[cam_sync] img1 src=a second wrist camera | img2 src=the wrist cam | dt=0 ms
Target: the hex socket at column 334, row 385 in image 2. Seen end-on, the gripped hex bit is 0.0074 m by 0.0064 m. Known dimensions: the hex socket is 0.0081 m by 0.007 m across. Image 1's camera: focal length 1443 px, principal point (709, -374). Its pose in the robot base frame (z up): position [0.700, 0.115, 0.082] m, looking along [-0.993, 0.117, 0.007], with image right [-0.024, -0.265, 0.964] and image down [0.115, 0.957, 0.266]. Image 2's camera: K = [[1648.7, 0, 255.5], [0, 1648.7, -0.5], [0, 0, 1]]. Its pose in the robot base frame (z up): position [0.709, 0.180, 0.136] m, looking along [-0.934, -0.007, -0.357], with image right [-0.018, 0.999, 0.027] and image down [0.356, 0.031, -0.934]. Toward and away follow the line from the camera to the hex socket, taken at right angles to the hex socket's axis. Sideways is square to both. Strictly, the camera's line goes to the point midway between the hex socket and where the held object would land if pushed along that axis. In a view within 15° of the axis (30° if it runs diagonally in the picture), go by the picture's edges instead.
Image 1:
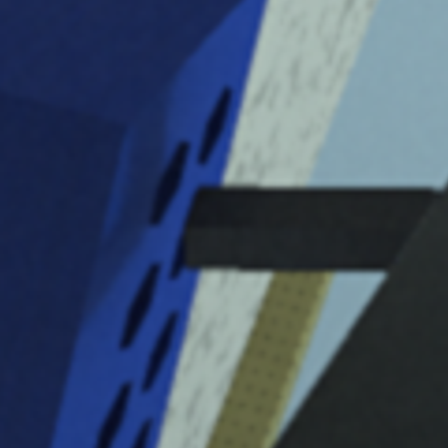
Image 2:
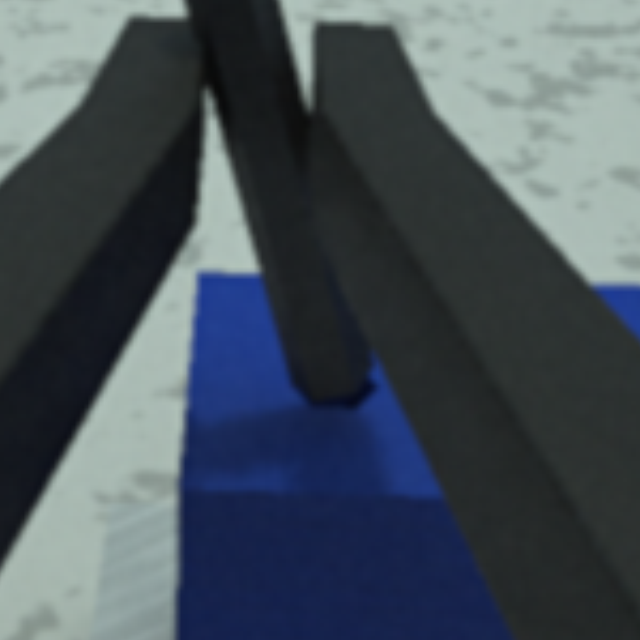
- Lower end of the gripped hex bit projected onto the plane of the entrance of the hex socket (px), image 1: (143, 213)
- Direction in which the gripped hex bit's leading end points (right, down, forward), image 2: [0.24, 0.91, 0.34]
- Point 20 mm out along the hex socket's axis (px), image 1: (396, 244)
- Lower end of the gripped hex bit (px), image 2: (333, 379)
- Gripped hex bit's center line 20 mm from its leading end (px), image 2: (278, 173)
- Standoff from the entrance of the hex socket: 4.4 mm
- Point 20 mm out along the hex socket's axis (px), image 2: (344, 184)
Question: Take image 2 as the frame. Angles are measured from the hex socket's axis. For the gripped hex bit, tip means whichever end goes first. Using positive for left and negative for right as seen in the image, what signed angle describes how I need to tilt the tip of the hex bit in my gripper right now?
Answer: 15°
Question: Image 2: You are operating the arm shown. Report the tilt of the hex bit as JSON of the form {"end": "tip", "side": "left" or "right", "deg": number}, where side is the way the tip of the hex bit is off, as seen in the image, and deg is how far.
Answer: {"end": "tip", "side": "right", "deg": 15}
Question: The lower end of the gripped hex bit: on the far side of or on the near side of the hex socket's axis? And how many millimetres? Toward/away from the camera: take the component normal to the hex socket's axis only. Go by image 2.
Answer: Near side, 5.6 mm
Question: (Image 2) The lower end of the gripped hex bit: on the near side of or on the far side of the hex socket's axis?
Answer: Near side
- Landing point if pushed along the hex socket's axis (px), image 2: (331, 422)
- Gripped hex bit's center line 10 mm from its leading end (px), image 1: (317, 229)
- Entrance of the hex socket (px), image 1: (170, 183)
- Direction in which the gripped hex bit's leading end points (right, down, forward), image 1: [-1.00, 0.00, 0.02]
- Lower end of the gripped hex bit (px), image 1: (195, 227)
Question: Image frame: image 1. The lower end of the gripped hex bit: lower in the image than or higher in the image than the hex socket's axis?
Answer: Lower
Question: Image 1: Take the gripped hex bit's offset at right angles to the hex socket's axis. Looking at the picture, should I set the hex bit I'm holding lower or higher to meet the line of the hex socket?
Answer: higher
